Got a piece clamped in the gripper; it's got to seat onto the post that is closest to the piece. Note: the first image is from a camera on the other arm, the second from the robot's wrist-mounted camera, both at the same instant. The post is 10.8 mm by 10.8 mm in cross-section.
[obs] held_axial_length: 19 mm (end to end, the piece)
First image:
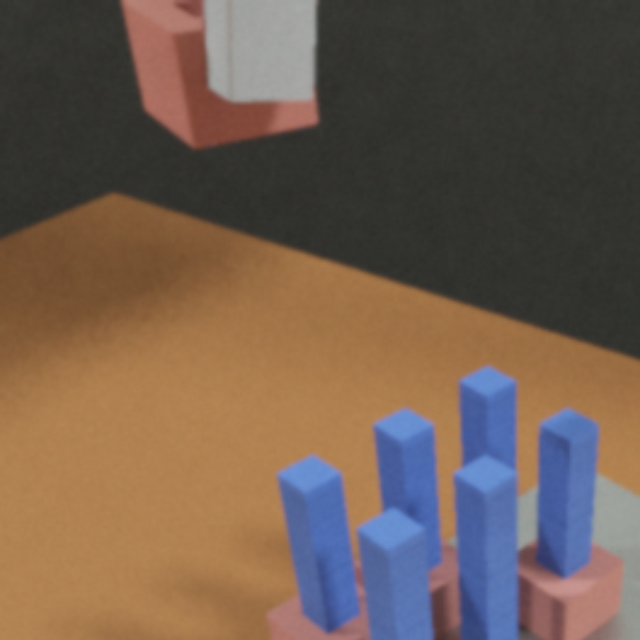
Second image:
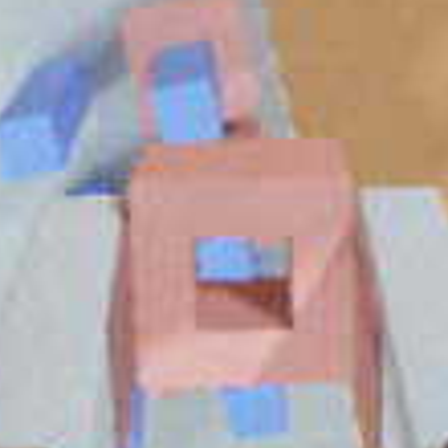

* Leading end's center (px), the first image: (231, 116)
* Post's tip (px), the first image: (309, 473)
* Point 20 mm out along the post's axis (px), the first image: (297, 400)
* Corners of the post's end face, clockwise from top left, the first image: (276, 473), (313, 454), (341, 473), (304, 492)
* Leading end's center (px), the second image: (242, 236)
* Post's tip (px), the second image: (185, 114)
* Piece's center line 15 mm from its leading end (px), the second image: (243, 274)
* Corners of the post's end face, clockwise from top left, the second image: (149, 91), (208, 79), (221, 137), (163, 149)
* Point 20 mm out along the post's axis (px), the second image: (183, 139)
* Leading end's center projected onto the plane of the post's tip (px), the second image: (234, 109)
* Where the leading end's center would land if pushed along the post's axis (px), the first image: (289, 457)
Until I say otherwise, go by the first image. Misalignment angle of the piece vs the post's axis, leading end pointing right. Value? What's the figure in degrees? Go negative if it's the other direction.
0
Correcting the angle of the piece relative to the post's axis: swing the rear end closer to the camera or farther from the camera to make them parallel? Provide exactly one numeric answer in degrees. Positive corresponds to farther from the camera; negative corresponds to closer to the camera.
0
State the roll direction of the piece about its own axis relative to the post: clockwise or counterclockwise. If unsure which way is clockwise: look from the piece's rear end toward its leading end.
Clockwise
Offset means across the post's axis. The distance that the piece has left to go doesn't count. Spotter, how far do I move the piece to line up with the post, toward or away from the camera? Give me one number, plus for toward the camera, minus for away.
+8 mm
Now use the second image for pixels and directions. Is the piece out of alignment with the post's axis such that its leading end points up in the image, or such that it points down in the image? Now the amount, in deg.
0°
